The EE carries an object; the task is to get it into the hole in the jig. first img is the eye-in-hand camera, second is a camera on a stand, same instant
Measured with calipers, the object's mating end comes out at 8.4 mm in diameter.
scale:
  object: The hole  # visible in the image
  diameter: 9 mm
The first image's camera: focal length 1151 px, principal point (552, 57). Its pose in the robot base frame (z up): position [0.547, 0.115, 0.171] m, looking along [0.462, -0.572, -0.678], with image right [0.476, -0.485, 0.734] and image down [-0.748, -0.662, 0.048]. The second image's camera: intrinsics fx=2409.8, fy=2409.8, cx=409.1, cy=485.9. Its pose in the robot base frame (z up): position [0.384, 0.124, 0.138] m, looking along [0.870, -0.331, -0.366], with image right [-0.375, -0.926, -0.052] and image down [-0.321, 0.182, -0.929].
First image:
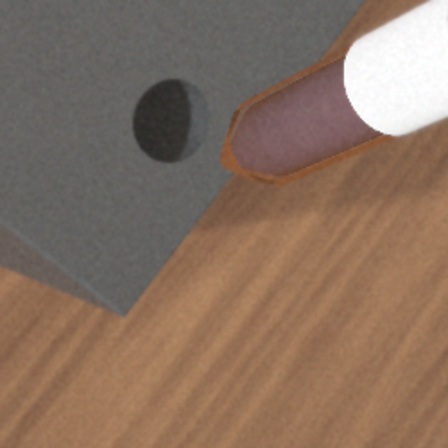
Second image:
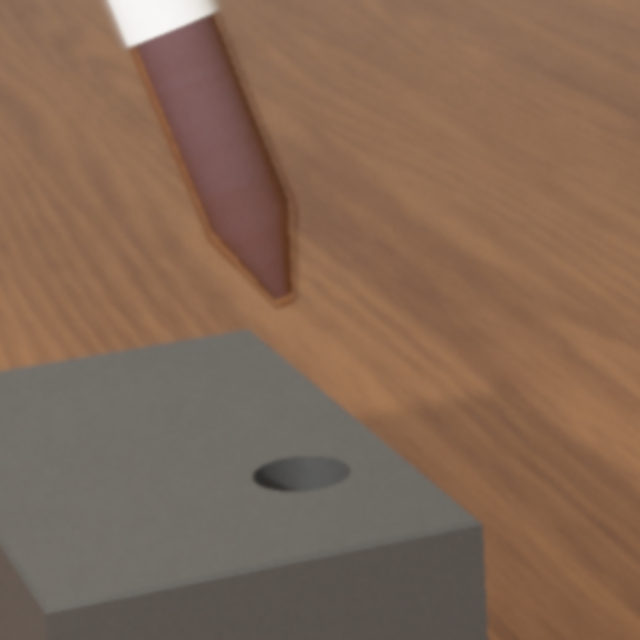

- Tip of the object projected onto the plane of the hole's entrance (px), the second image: (299, 490)
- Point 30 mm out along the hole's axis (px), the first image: (345, 149)
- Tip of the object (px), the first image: (229, 159)
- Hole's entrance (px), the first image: (172, 120)
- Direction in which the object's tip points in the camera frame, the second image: [0.36, 0.91, 0.22]
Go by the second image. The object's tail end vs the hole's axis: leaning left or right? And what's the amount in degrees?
Left, 18 degrees
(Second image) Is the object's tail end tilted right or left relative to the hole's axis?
Left
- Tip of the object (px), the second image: (286, 304)
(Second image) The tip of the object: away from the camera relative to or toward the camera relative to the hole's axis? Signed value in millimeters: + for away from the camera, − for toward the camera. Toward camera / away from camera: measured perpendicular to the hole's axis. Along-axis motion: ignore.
-4
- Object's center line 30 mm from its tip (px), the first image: (425, 66)
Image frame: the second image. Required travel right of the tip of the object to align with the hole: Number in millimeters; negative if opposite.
0
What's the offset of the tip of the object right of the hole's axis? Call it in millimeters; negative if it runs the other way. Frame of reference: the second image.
0
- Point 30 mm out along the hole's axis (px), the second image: (277, 151)
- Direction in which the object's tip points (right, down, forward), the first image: [-0.68, 0.29, 0.67]
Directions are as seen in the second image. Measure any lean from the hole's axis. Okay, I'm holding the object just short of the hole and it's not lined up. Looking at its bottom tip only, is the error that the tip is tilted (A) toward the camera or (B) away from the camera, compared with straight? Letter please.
A
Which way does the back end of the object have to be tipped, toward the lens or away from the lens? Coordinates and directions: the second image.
Toward the lens
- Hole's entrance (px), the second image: (301, 473)
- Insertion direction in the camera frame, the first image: [-0.73, -0.05, 0.68]
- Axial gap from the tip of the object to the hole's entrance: 17 mm
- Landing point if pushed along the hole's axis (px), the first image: (138, 141)
